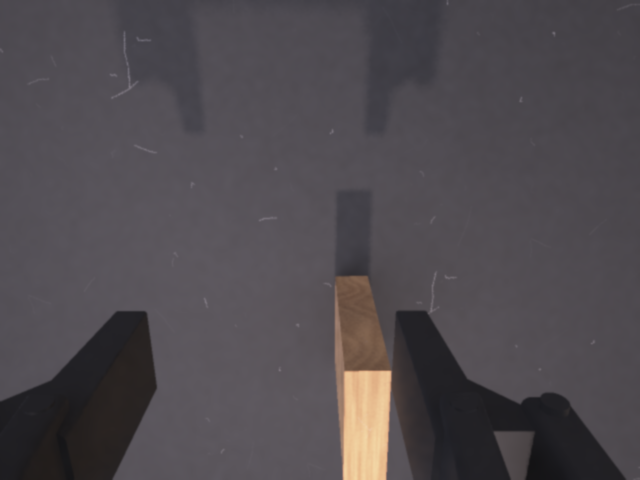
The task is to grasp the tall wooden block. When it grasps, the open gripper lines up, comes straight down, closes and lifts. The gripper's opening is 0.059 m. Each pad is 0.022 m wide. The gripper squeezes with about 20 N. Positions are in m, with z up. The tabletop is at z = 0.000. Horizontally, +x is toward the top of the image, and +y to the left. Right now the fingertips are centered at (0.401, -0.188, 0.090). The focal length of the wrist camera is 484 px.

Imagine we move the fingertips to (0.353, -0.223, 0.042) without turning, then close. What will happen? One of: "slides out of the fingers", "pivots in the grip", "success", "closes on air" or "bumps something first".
success

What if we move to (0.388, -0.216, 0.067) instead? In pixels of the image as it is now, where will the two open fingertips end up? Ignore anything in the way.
(276, 345) and (474, 345)

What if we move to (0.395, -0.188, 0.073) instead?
(173, 336) and (382, 335)
